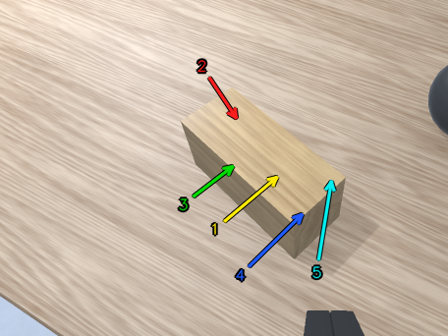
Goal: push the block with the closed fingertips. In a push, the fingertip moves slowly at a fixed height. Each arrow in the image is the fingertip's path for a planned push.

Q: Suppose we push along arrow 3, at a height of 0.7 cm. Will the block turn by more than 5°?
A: Yes.
